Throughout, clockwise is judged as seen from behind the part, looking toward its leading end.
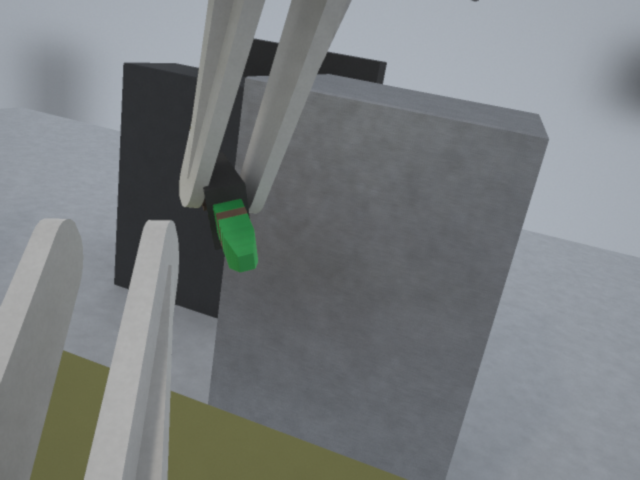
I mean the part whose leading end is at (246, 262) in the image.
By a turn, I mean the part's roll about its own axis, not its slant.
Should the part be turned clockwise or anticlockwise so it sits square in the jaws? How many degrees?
Anticlockwise, 23°
